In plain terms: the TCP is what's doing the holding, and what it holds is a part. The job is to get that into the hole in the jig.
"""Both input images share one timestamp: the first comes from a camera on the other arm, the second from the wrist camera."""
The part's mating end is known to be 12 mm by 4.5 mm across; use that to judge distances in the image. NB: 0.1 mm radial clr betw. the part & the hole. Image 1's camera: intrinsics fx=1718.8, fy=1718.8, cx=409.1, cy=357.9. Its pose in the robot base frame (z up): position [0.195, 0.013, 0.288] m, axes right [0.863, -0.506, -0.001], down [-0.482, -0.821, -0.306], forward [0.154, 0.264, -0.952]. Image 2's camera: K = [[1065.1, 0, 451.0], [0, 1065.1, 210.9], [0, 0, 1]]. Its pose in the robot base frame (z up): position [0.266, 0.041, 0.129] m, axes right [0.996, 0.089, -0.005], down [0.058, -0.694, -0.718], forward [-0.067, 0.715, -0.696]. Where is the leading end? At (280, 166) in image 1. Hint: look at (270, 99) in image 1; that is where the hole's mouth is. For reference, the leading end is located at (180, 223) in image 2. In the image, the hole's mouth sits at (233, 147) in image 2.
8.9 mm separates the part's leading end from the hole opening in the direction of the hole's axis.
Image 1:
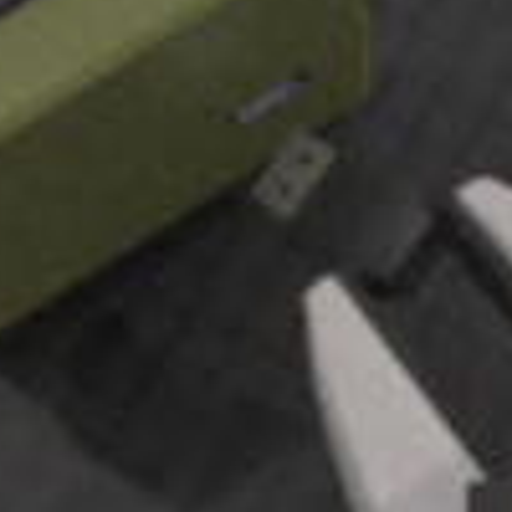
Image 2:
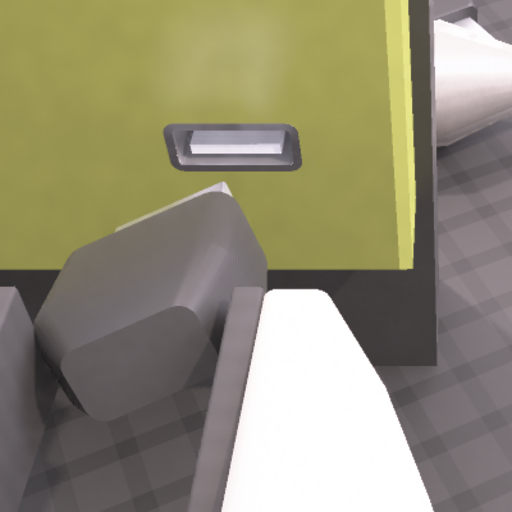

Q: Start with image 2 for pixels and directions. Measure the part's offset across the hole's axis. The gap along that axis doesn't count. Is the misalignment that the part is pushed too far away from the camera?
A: Yes

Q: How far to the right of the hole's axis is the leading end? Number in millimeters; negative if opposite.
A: -3.4

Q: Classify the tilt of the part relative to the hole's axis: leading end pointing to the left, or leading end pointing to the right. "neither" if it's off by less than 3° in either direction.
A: neither

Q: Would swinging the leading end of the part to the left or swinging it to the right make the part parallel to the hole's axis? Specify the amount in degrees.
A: 0°

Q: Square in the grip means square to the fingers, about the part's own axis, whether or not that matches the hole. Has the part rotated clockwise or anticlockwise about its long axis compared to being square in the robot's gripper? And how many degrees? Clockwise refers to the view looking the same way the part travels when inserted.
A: 22° anticlockwise

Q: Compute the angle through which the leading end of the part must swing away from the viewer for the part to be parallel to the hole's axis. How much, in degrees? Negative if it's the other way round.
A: -27

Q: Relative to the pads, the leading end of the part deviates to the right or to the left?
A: left

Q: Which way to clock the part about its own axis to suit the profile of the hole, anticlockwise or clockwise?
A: clockwise

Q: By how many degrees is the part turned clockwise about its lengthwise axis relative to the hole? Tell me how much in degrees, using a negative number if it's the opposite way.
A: -20

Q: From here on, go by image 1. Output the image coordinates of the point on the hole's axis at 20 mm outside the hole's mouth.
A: (346, 200)

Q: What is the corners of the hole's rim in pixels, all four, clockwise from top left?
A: (234, 113), (303, 70), (305, 85), (238, 127)

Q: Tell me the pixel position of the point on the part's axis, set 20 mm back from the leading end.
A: (364, 223)

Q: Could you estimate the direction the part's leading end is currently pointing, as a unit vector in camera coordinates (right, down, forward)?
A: [-0.64, -0.47, 0.60]

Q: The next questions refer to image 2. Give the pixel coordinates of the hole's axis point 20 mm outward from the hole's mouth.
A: (200, 289)

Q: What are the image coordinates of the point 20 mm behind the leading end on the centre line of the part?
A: (159, 299)

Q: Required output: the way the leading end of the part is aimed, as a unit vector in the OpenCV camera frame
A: [-0.15, -0.31, 0.94]

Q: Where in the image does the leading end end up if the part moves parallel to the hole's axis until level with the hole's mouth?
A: (195, 164)

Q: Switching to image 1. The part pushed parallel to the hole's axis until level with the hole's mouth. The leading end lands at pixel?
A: (247, 121)

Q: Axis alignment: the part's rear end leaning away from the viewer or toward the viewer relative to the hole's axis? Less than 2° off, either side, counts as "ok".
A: toward

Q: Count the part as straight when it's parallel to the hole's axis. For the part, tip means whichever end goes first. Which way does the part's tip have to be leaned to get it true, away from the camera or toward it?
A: Toward
